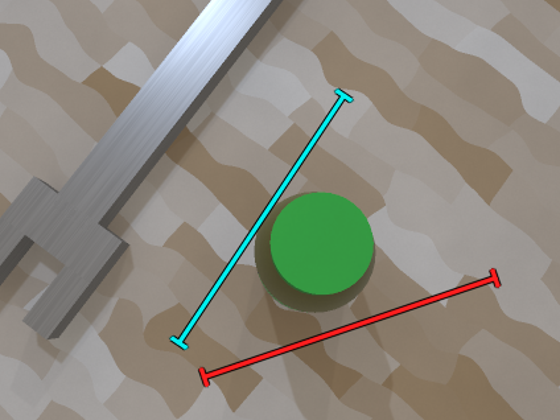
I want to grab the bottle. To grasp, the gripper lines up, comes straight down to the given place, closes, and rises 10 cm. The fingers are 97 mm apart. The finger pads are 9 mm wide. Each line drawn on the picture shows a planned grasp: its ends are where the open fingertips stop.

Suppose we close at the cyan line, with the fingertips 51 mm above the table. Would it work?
No.
